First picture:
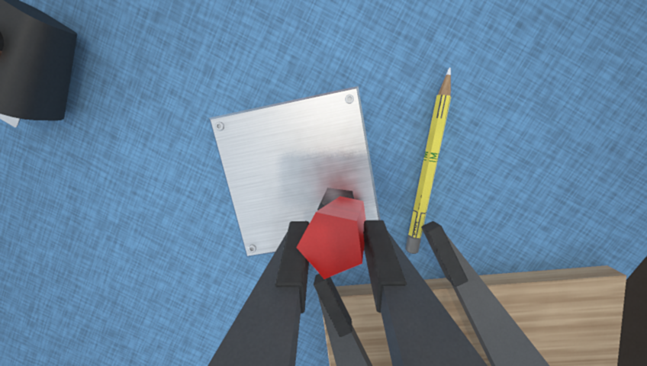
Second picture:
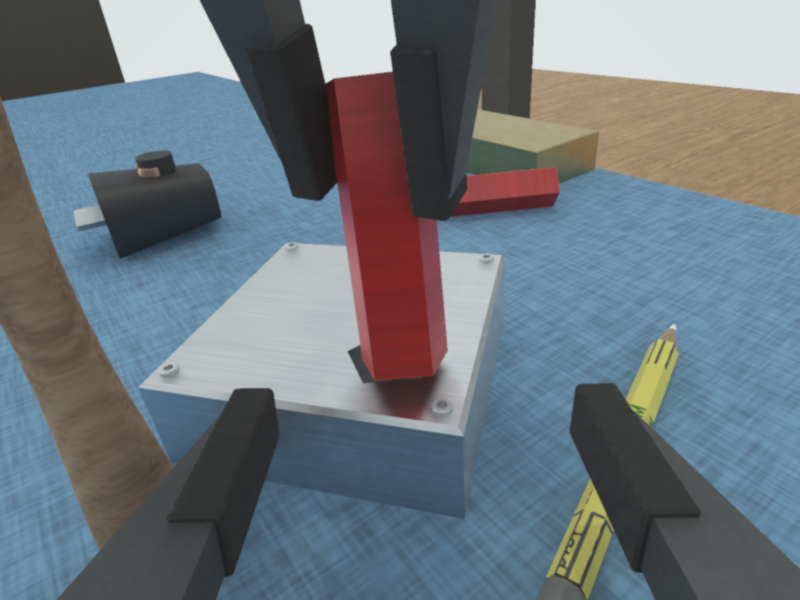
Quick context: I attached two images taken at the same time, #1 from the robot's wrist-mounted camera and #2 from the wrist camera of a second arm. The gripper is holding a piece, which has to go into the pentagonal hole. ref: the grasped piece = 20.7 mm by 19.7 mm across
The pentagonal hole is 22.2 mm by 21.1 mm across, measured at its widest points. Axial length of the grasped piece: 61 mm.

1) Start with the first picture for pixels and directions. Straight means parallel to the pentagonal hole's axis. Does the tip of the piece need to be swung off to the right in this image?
No.
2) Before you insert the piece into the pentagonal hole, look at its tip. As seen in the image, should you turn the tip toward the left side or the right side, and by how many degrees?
The left side, 7 degrees
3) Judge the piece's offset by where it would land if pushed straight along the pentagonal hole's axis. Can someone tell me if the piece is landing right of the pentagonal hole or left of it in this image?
It's landing right of it.
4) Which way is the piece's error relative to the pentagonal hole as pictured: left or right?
Right
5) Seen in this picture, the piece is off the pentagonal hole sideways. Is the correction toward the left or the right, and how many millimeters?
Toward the left, 5.5 mm
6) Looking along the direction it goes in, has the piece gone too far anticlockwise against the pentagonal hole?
No
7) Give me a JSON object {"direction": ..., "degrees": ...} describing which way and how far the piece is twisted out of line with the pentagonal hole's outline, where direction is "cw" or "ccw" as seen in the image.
{"direction": "cw", "degrees": 3}
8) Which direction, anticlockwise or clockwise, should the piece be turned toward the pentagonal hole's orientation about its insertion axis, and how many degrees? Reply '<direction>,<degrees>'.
anticlockwise,3
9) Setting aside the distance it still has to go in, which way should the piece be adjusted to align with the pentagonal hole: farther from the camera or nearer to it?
Nearer
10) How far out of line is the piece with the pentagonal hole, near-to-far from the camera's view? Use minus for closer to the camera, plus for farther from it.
+4.3 mm
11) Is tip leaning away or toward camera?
away
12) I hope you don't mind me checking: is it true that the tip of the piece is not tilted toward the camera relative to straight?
Yes
